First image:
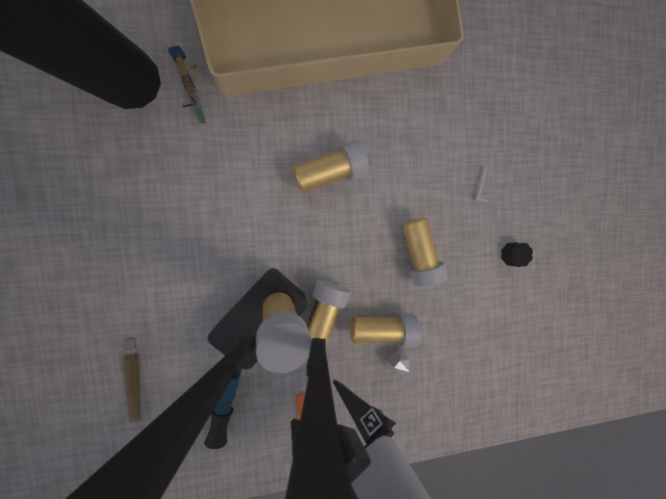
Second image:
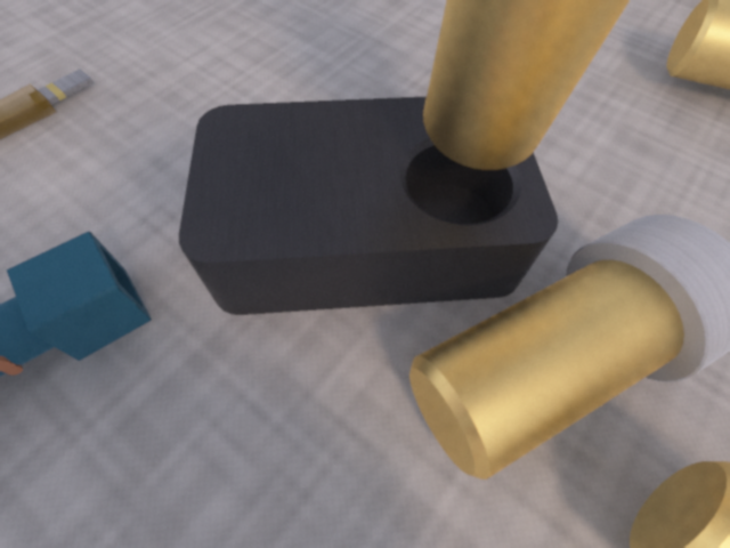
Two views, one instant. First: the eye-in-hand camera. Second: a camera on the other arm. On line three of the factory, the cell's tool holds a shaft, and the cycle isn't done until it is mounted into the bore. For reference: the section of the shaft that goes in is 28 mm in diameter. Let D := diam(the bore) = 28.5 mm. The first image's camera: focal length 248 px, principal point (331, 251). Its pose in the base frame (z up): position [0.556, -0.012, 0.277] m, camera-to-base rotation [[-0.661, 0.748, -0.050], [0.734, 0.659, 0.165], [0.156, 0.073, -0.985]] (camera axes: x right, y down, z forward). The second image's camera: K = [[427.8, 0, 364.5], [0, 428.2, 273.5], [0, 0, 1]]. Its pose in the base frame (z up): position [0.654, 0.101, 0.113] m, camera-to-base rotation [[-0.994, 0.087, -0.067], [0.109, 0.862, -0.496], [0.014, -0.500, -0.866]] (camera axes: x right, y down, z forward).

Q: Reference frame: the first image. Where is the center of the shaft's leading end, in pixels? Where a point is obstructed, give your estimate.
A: (278, 305)
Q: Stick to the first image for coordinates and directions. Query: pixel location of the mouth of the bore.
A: (279, 306)
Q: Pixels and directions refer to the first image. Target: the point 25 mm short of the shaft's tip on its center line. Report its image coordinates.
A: (279, 317)
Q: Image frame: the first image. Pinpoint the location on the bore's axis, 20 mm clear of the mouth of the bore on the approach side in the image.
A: (278, 312)
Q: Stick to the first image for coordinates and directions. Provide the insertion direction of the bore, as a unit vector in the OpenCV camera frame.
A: [-0.16, -0.07, 0.99]
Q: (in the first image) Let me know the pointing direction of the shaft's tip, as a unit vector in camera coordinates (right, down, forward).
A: [-0.27, -0.20, 0.94]
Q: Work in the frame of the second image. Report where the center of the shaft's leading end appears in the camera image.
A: (480, 124)
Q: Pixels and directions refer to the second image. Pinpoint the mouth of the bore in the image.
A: (460, 176)
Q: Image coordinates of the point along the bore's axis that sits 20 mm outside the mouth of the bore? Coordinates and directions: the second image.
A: (479, 113)
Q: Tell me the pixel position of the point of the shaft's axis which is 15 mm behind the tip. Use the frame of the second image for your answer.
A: (500, 75)
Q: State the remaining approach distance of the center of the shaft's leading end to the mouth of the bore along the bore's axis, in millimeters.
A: 13.8 mm
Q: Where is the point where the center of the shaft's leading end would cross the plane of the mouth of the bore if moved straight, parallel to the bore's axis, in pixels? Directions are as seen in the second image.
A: (467, 166)
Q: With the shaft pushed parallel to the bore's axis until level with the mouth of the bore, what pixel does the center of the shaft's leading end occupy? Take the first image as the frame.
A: (278, 301)
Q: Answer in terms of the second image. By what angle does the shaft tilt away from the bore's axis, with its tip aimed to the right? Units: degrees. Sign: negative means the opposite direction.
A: -3
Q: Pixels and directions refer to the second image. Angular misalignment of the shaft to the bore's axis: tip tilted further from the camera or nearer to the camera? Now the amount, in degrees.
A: 9° further
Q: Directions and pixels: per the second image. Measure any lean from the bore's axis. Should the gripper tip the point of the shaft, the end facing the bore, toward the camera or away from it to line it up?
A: Toward the camera
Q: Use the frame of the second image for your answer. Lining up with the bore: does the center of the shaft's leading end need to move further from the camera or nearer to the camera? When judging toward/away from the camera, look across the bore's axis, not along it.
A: Nearer
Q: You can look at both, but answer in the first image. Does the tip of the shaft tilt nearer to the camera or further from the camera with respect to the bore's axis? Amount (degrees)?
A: 6° nearer
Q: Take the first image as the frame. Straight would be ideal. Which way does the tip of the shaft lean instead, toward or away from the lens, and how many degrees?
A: Toward the lens, 6°
